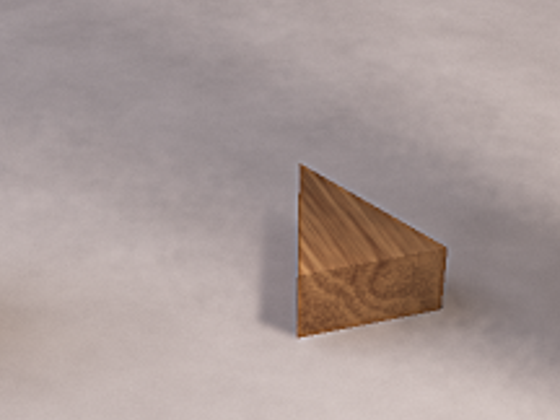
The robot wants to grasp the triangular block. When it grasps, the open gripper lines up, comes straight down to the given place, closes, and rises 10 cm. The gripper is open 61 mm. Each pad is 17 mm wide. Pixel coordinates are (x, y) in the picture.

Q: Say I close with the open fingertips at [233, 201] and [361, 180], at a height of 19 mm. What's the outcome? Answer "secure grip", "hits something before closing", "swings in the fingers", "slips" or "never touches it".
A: secure grip
